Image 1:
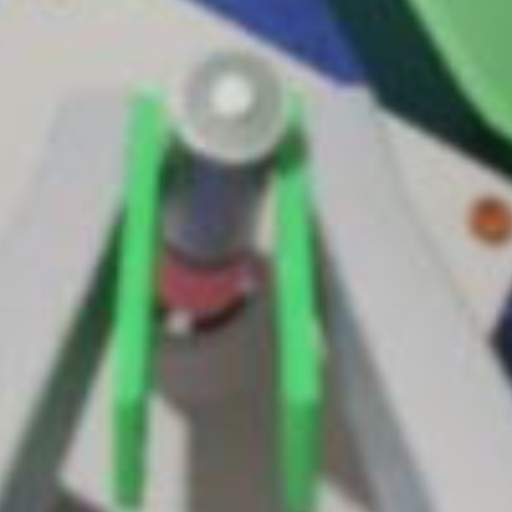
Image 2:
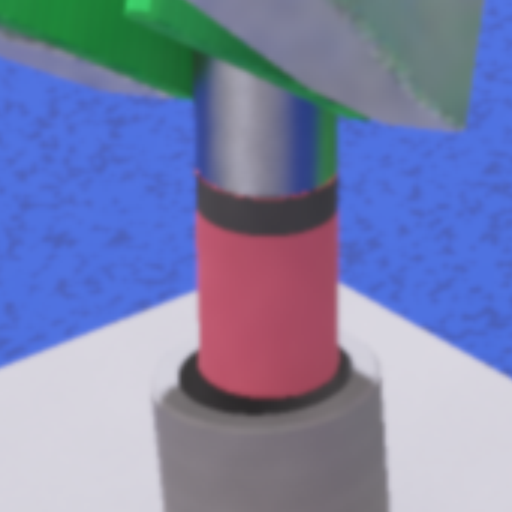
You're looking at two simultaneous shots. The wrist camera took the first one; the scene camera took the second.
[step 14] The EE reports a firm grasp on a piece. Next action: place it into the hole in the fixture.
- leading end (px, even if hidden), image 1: [197, 266]
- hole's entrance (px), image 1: [194, 267]
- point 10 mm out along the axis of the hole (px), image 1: [195, 236]
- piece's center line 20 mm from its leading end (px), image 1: [211, 198]
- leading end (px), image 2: [268, 366]
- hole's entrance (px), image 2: [265, 371]
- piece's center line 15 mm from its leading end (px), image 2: [267, 195]
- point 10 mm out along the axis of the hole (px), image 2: [255, 257]
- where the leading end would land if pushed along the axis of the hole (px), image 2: [269, 371]
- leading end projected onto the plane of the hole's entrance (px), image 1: [197, 267]
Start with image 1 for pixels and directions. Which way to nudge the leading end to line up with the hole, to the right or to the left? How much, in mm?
left, 0.3 mm
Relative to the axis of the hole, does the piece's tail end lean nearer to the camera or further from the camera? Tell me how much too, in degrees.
further, 1 degree
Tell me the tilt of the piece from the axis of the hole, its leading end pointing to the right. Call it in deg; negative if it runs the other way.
-4
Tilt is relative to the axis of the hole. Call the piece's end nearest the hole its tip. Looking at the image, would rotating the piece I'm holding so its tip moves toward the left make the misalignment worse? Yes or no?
Yes
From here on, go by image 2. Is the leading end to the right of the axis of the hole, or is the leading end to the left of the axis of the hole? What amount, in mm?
right, 0.3 mm
